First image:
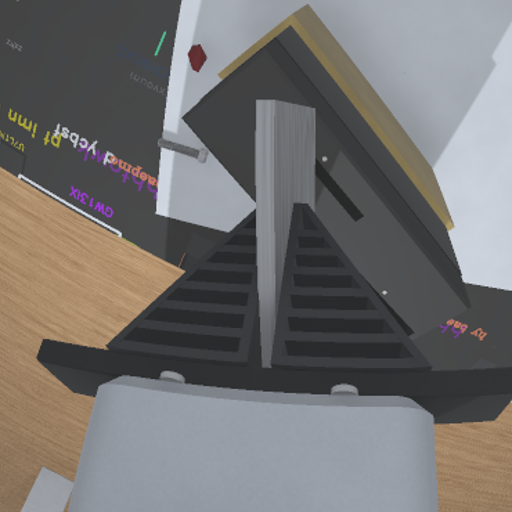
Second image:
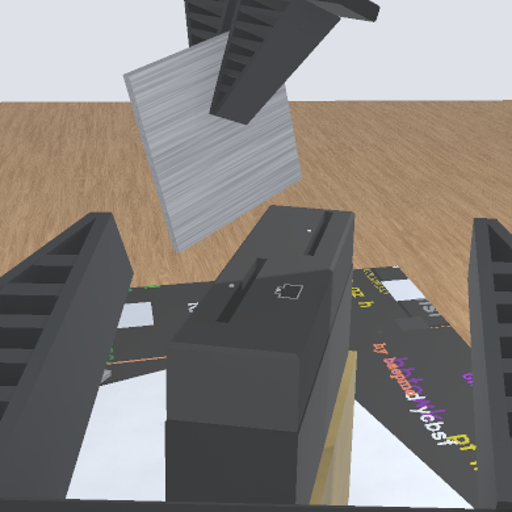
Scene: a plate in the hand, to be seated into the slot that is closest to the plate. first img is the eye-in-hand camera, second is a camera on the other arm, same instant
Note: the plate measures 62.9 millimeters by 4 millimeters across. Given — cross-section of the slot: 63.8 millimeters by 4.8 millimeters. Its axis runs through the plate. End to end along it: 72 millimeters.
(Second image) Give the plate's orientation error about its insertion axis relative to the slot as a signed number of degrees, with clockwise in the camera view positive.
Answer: 37°

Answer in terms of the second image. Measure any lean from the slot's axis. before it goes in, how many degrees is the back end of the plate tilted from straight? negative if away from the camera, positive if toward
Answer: +13°

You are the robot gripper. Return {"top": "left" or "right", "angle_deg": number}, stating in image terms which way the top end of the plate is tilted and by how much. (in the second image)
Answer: {"top": "left", "angle_deg": 12}

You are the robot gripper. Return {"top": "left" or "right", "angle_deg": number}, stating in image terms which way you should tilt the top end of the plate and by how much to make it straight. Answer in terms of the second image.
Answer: {"top": "right", "angle_deg": 12}

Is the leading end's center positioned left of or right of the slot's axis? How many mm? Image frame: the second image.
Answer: Left, 1 mm
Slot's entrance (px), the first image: (314, 165)
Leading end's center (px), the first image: (309, 196)
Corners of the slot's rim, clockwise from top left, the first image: (262, 110), (271, 103), (364, 216), (355, 221)
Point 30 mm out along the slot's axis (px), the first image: (309, 196)
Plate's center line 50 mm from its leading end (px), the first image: (283, 226)
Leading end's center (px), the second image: (241, 212)
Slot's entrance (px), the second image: (244, 287)
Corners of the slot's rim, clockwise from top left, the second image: (256, 257), (267, 258), (228, 322), (215, 321)
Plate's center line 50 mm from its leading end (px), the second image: (215, 99)
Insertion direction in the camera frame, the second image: [-0.06, 0.97, 0.25]
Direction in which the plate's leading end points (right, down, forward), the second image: [0.10, 0.87, 0.48]
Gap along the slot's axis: 33 mm
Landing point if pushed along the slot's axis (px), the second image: (240, 287)
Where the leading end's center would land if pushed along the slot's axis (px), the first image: (315, 162)

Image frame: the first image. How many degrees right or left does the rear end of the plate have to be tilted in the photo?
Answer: 6° right.

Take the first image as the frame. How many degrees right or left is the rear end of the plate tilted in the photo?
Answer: 6° left.

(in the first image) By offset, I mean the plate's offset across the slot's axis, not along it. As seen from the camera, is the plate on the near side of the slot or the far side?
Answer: near

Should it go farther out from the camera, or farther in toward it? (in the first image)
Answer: Farther out from the camera, 1 mm.
